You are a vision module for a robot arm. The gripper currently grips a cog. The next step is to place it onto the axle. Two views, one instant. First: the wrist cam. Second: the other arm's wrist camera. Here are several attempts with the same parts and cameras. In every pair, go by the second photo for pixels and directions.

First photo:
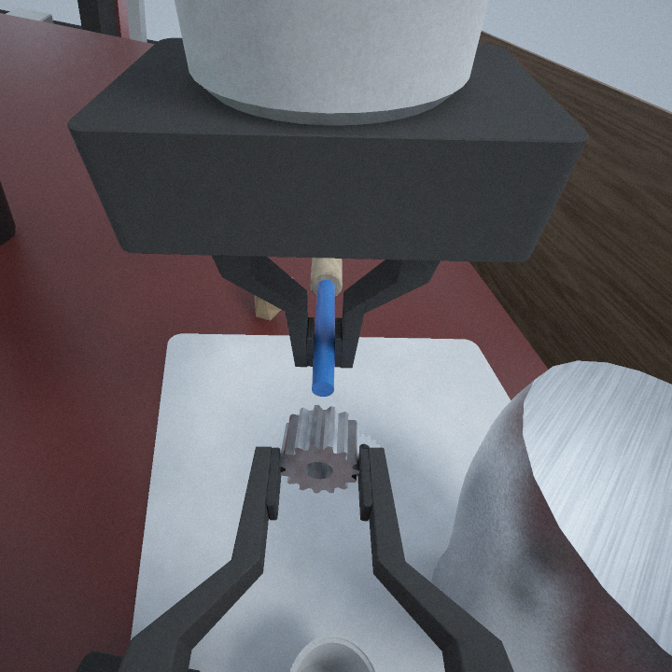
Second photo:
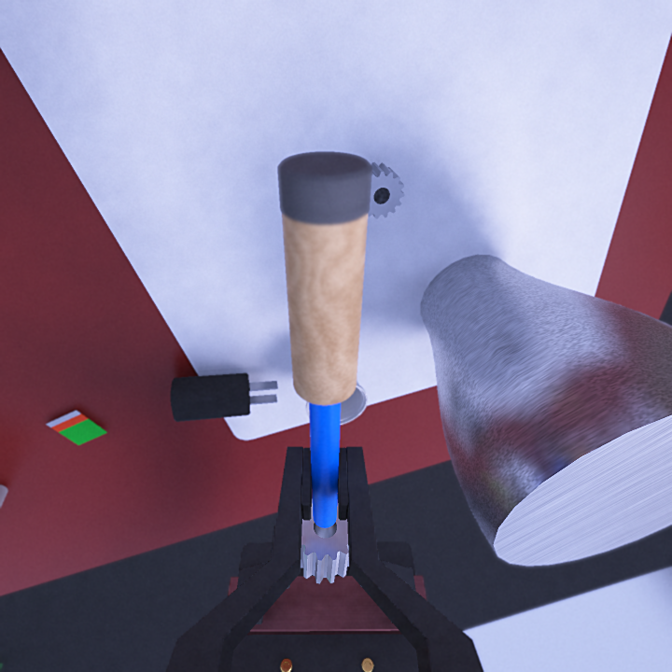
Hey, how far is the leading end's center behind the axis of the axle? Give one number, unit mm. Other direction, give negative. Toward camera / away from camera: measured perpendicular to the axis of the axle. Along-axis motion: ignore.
3.4
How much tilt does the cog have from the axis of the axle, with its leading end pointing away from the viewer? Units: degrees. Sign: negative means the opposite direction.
5.1
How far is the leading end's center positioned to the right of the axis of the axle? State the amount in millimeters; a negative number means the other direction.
0.1

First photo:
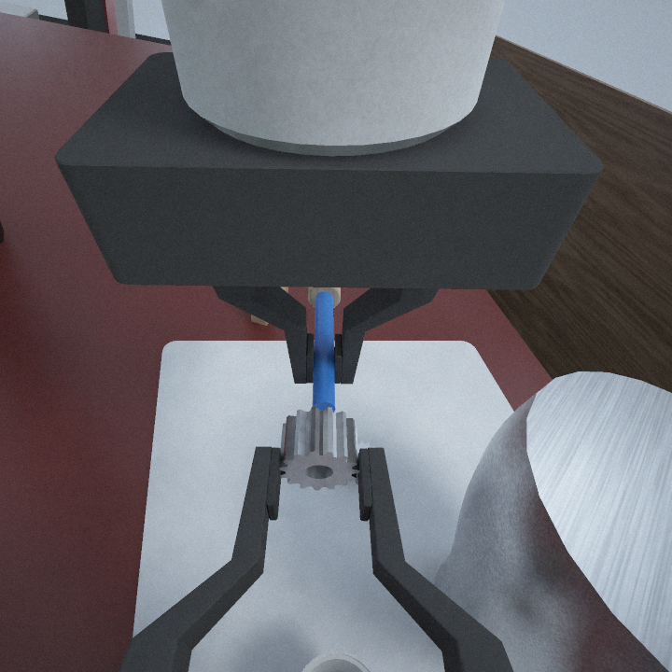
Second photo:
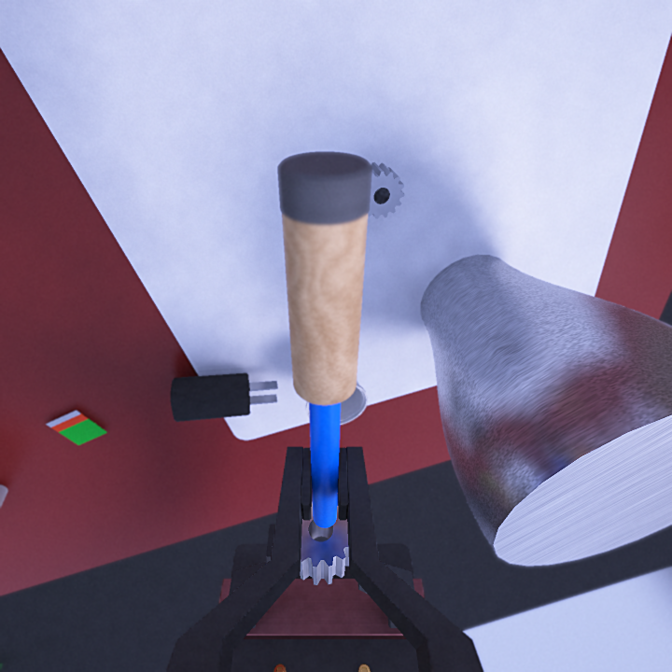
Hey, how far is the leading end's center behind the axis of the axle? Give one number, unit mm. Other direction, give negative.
-0.3
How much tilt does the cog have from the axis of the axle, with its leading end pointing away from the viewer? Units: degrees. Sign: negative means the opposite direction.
-1.4
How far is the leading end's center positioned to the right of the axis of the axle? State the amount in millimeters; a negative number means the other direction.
-1.2

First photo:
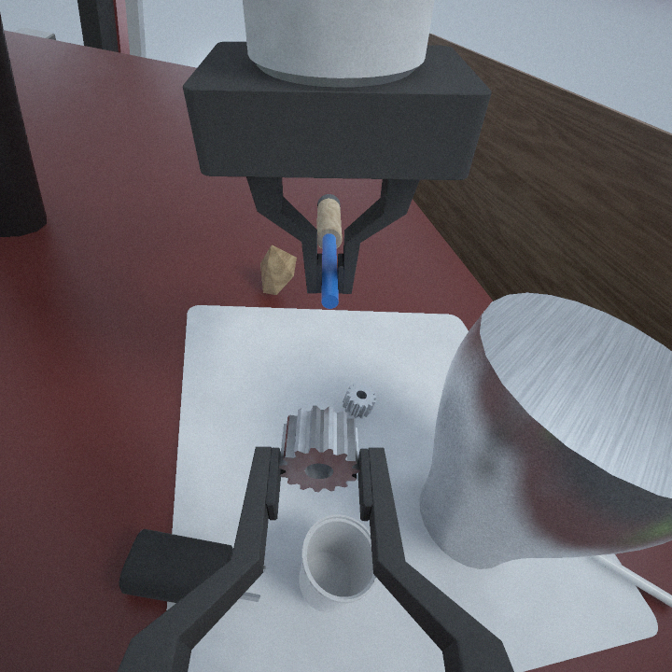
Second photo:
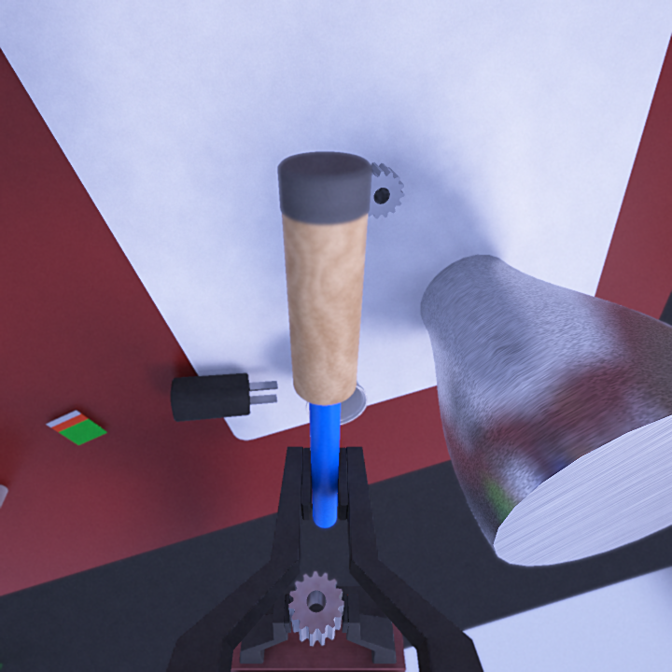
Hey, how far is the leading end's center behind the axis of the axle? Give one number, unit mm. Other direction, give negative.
-0.3
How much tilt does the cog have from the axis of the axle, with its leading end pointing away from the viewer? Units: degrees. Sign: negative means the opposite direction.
0.1
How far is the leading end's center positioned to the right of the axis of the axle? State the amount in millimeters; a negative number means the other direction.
-3.5

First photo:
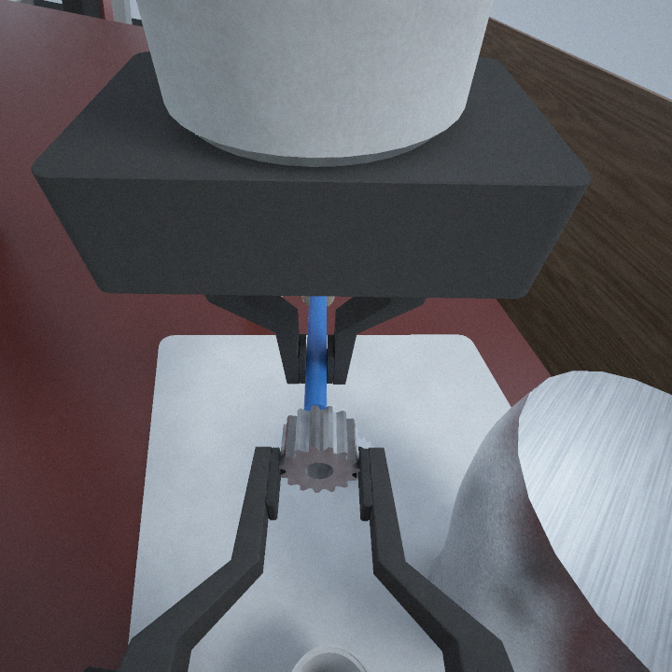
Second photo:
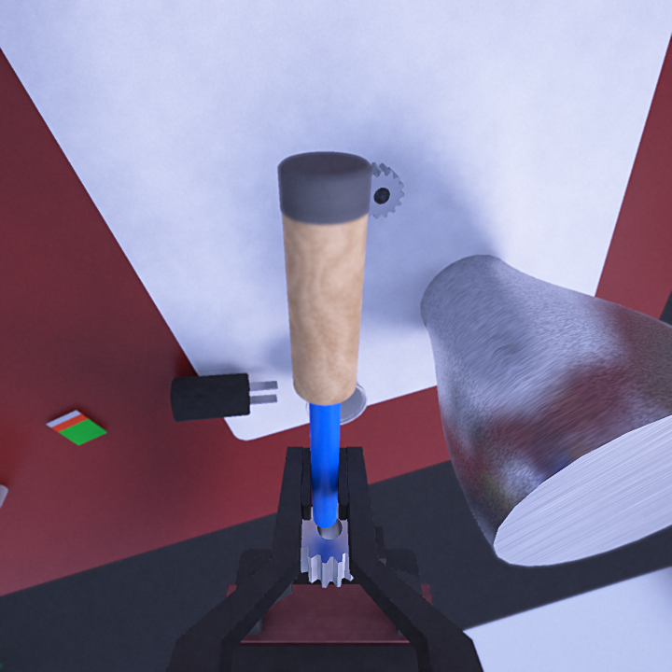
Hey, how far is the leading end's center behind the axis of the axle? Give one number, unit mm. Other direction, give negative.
0.0
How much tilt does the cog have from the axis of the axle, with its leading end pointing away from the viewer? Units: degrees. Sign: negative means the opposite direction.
5.6
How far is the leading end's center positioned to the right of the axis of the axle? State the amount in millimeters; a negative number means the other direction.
1.6
